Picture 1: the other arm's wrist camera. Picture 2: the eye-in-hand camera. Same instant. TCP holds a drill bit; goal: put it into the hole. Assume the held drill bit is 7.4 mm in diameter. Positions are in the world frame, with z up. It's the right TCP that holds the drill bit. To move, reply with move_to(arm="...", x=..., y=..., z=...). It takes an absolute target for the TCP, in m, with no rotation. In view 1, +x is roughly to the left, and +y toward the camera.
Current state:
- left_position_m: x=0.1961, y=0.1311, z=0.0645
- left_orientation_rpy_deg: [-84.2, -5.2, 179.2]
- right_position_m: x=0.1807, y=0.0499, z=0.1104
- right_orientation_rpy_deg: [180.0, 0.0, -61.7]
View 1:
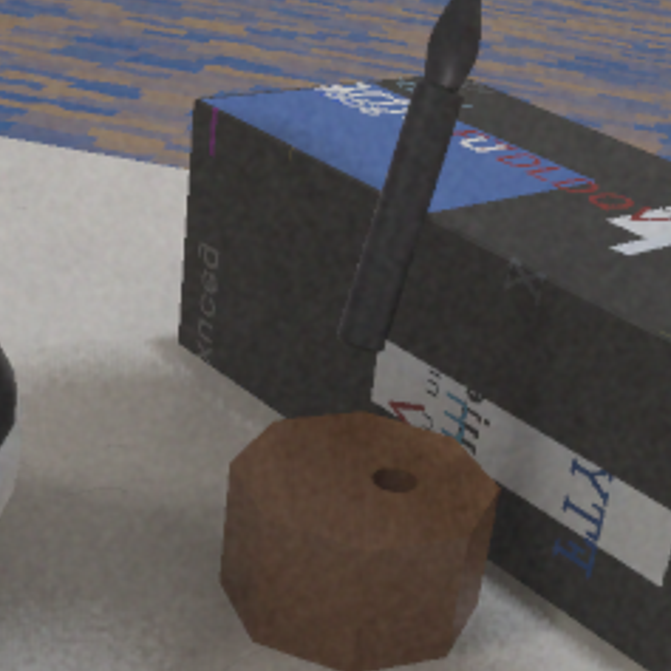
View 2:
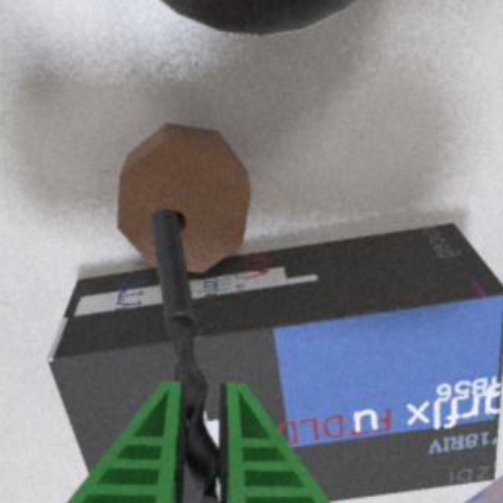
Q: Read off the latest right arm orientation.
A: [180.0, 0.0, -61.7]

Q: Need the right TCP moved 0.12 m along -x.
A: move_to(arm="right", x=0.0607, y=0.0499, z=0.1104)

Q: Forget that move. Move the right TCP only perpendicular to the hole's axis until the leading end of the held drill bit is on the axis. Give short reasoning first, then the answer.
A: Now at x=0.1807, y=0.0499, z=0.1104
Move by x=-0.0090, y=-0.0067, z=0.0000
x: 0.1807 - 0.0090 = 0.1717
y: 0.0499 - 0.0067 = 0.0432
z: 0.1104 + 0.0000 = 0.1104
=> move_to(arm="right", x=0.1717, y=0.0432, z=0.1104)
